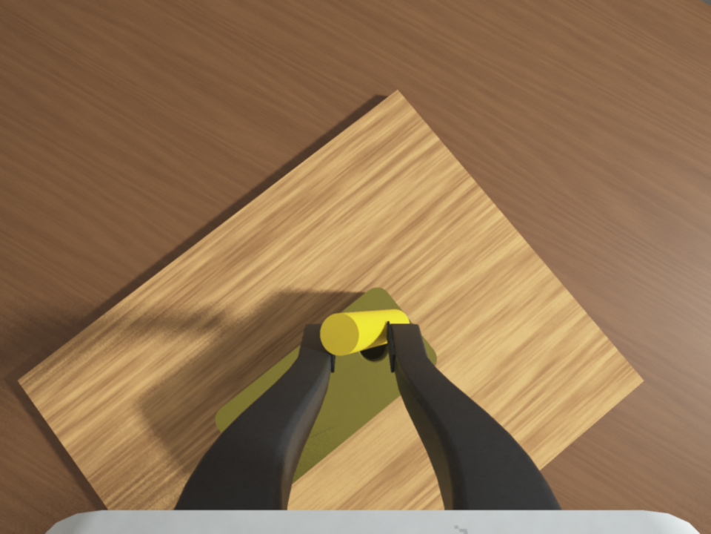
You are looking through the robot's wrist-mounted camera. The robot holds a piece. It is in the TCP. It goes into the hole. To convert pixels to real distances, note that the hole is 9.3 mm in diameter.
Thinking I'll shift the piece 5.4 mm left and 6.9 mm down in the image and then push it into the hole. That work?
Not yet. Tilt the piece's rear end 20.6 degrees right and 3.1 degrees up in the image, pivoting on its leading end. Then make that move, and push it straight in.

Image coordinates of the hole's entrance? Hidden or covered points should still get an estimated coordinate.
(373, 346)

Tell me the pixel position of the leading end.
(394, 324)

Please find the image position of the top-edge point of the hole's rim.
(373, 332)

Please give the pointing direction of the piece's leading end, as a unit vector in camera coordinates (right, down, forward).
[0.35, 0.06, 0.93]

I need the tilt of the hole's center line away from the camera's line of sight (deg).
2.9 degrees

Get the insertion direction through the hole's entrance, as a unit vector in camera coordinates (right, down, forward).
[0.00, 0.12, 0.99]

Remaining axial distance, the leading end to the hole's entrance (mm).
Hard to tell when looking along the axis: probably 12 to 30 mm. A side view would settle it.

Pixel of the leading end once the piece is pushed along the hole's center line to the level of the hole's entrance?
(390, 325)
